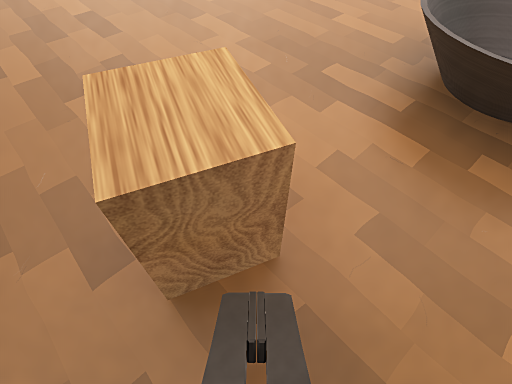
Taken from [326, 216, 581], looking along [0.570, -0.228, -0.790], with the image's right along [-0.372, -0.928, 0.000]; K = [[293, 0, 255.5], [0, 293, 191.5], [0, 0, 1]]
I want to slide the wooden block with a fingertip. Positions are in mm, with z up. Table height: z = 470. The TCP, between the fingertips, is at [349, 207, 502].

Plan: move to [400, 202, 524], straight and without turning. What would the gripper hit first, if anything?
The wooden block
